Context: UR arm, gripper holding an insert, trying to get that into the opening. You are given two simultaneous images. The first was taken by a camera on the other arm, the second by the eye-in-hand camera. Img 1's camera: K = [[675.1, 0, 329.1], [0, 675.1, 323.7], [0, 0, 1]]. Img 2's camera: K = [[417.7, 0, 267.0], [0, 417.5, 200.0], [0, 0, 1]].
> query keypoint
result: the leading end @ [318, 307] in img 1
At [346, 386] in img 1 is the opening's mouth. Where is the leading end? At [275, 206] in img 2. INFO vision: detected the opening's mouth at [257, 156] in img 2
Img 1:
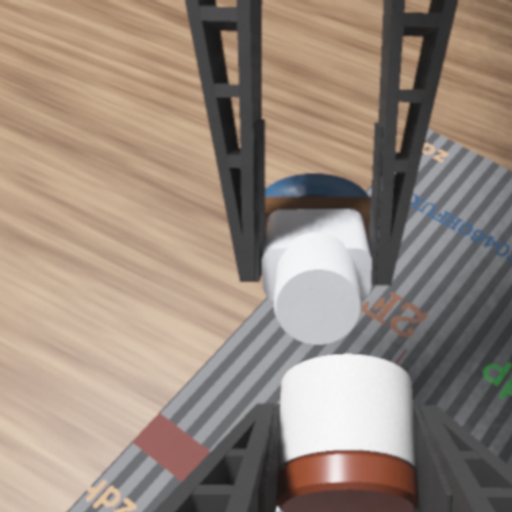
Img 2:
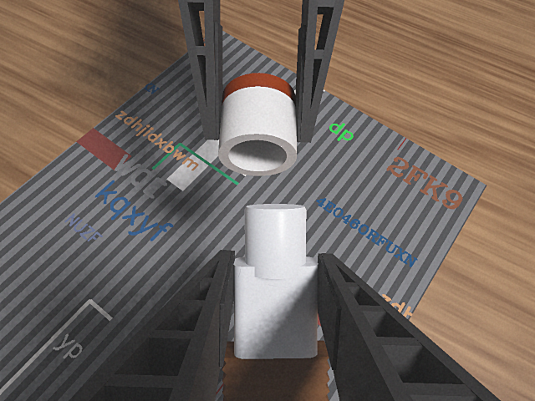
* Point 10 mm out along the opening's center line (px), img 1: [345, 342]
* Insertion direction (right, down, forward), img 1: [0.00, 0.85, -0.53]
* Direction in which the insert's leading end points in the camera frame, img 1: [0.03, 0.47, -0.88]
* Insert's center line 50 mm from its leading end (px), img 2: [275, 363]
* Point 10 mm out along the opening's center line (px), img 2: [256, 183]
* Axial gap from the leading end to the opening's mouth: 18.1 mm
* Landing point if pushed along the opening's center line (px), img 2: [275, 156]
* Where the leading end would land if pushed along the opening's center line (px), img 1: [317, 384]

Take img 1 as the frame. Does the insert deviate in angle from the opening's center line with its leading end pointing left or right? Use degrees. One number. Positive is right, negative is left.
2

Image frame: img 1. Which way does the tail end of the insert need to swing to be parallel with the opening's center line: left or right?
Right

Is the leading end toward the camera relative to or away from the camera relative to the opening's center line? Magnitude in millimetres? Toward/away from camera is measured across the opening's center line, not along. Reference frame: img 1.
Toward, 0.8 mm

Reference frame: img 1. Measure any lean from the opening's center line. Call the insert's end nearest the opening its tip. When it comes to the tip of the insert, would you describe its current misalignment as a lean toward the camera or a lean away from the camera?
Toward

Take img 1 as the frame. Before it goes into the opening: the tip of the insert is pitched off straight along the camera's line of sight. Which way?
Toward the lens
